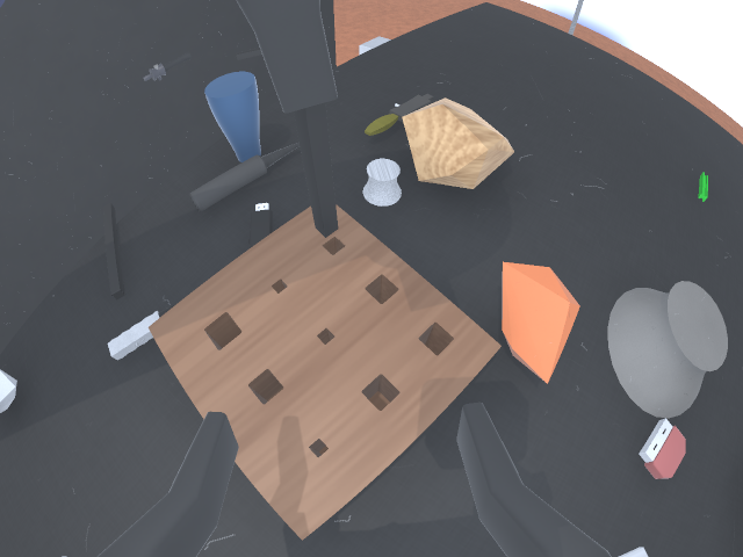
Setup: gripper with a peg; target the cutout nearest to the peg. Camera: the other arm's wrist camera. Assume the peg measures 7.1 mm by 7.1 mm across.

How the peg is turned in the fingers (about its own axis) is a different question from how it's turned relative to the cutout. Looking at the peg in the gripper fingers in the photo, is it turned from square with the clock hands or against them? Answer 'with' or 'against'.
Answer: against

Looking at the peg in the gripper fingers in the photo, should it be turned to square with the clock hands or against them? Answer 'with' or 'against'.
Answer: with

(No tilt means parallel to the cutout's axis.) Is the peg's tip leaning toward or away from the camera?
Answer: It's leaning away from the camera.

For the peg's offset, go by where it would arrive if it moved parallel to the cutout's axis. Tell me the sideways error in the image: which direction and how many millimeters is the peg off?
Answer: Left, 2 mm
